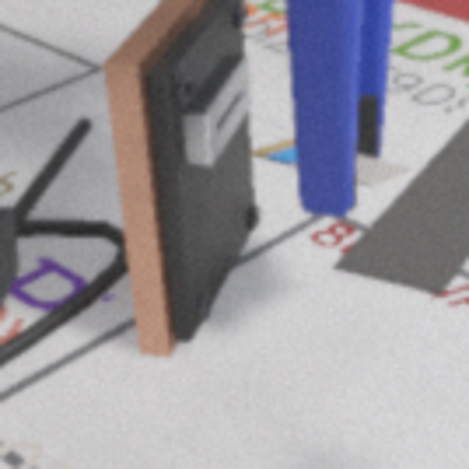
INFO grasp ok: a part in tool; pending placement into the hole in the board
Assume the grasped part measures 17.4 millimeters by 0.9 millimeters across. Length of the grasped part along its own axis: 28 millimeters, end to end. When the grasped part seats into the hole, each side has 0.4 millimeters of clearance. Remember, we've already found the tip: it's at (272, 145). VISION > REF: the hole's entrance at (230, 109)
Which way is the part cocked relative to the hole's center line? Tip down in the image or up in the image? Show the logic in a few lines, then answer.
Tip at (272, 145)
20 mm back along its center line: (357, 168)
If it were straight, that would be at (368, 154)
The difference has a component of 14.9 px down in the image
At about 5.04 px/mm, that's 14.9 / 5.04 = 3.0 mm
Its back end leans asin(3.0 / 20) = 9° that way, so its tip points up in the image
So: up
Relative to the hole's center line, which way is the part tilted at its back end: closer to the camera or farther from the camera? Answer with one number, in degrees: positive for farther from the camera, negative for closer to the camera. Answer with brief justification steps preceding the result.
If it were straight, the part would be seen about 75° from end-on
It's seen about 61° from end-on
Its back end leans 75 - 61 = 14° closer to the camera, so its tip points farther from the camera
So: -14
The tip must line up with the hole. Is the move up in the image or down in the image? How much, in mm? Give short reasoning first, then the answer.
Tip at (272, 145), hole at (230, 109)
Gap along the axis ≈ 8.4 mm
Pushed straight in, it lands at (232, 142)
Its miss has a component of 33.1 px down in the image
Scale that way ≈ 4.91 px/mm
Offset = 33.1 / 4.91 = 6.7 mm
So: up, 6.7 mm
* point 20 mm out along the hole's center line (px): (326, 116)
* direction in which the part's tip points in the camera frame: [-0.85, -0.25, 0.46]
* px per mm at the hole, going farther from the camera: 1.4
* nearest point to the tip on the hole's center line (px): (270, 112)
